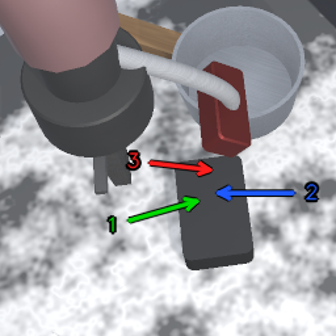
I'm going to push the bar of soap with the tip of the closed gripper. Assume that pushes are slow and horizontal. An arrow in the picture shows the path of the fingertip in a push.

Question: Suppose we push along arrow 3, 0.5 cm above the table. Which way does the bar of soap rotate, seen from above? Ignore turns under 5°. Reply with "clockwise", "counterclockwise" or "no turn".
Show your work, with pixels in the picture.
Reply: The push goes from (150, 162) to (209, 169).
In the picture, it goes mostly right.
The center of mass is at (214, 211).
The push's line passes above the center of mass.
Pushing right, above the center of mass, turns it clockwise.
Answer: clockwise
